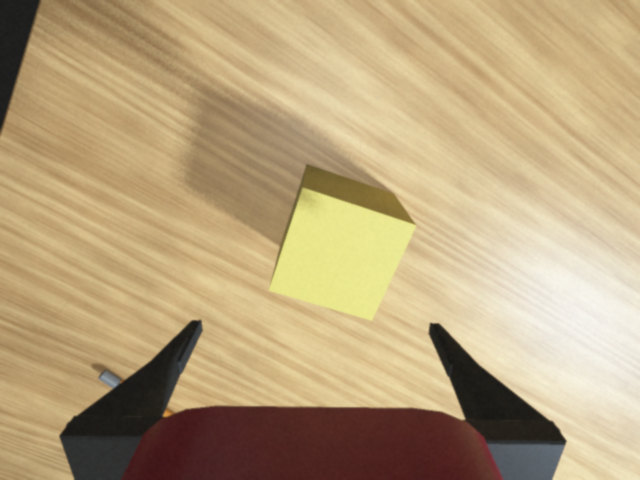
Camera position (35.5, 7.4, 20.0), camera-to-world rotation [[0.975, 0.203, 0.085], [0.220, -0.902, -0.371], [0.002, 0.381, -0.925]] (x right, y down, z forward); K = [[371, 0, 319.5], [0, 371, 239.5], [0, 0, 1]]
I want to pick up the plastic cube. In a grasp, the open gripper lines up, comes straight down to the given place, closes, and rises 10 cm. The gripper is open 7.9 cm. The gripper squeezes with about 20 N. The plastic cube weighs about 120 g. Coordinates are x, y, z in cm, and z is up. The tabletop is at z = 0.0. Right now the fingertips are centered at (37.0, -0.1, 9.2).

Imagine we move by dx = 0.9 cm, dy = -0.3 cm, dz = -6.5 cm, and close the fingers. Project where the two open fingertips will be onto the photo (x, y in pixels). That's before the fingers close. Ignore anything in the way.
(255, 257) and (409, 259)

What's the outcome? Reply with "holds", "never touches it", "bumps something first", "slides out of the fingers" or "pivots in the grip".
holds

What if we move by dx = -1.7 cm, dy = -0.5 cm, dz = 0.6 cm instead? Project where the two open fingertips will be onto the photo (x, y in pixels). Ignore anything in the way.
(143, 336) and (379, 339)

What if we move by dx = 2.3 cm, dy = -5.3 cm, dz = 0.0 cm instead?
(245, 440) and (439, 442)
